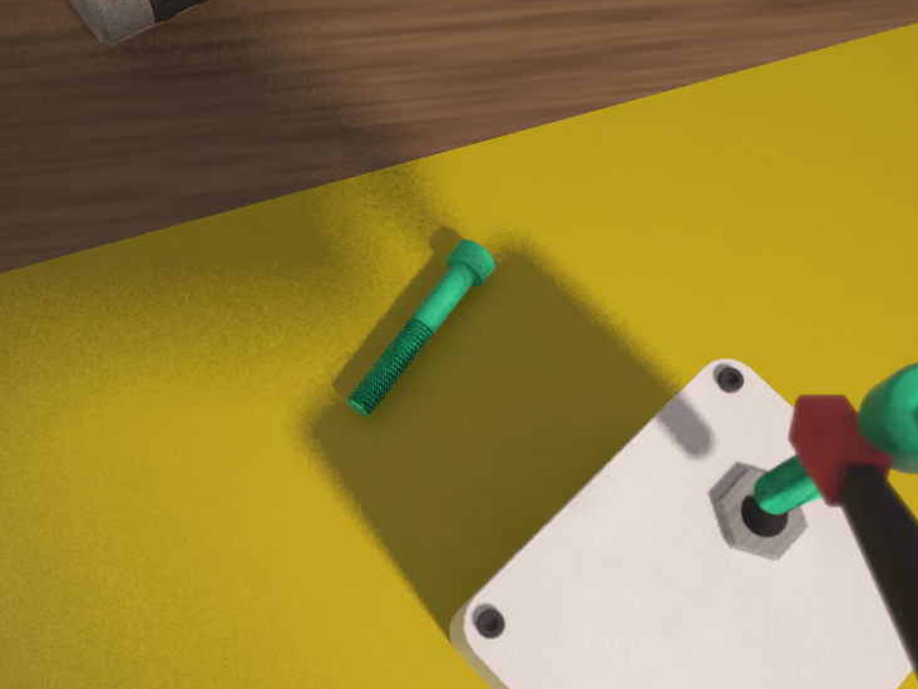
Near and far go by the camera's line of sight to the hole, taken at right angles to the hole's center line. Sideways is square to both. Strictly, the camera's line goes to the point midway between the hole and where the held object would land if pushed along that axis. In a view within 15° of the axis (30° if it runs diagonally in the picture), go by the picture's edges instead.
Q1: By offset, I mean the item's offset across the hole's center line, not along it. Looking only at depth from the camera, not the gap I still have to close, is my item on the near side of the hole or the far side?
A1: It's on the near side.

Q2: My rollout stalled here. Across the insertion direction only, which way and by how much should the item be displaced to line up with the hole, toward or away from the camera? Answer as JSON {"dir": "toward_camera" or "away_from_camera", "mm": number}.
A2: {"dir": "away_from_camera", "mm": 1.9}

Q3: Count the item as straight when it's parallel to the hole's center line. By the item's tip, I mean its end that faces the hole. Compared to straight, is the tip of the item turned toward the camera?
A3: No

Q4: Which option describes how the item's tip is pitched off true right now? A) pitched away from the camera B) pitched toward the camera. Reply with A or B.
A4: A

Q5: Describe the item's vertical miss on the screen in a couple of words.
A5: Too far up

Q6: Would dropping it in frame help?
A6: Yes

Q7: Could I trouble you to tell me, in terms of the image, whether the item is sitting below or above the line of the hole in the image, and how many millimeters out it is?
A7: Above, 2.7 mm
